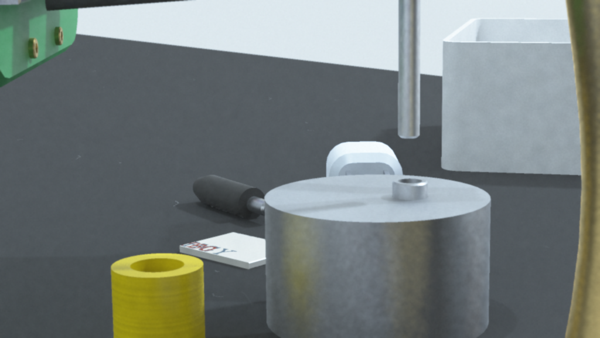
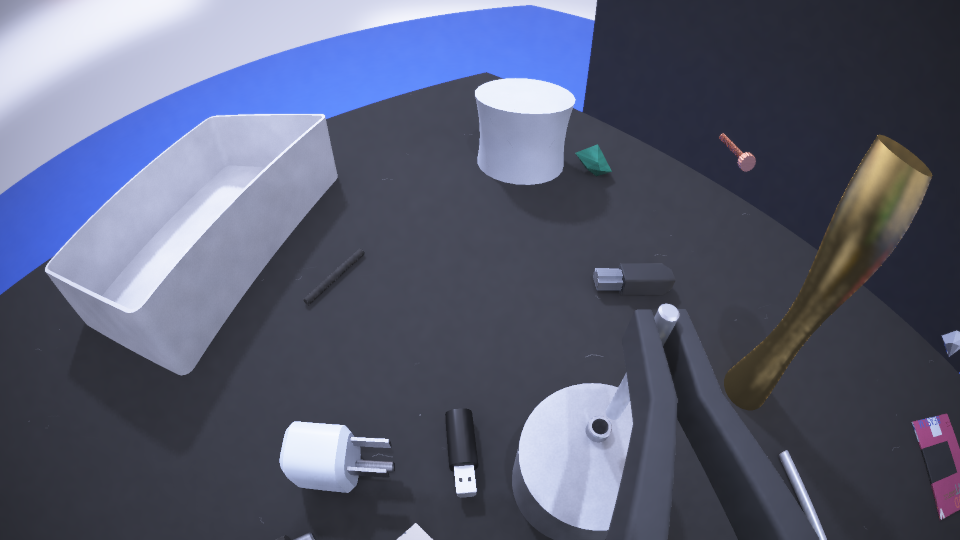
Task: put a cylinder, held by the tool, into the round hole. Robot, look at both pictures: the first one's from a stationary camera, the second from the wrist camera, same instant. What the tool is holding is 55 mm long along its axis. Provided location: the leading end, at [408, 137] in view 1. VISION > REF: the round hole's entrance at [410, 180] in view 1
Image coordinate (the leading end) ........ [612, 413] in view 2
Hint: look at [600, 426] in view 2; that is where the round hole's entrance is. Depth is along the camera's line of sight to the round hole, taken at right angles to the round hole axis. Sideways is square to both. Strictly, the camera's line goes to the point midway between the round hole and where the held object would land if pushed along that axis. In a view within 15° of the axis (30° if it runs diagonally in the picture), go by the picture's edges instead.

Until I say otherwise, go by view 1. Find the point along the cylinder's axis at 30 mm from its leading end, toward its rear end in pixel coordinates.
[409, 19]
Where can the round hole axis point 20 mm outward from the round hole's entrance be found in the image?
[410, 104]
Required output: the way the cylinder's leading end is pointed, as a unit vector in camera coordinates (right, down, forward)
[0.01, 0.98, 0.19]
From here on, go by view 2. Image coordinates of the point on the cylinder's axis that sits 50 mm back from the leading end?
[663, 323]
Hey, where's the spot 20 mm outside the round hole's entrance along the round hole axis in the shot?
[615, 401]
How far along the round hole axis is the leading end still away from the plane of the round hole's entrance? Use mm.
11.8 mm
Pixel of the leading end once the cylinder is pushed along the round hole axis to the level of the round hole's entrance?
[604, 427]
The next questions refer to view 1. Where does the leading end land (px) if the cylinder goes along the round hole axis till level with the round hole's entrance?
[408, 182]
